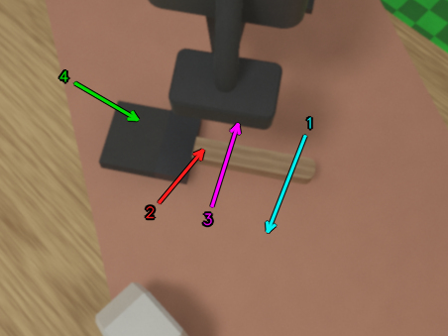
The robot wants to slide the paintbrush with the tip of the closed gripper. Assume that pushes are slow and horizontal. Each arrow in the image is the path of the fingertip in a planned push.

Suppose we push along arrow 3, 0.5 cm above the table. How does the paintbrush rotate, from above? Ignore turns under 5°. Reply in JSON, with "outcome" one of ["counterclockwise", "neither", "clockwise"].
{"outcome": "counterclockwise"}
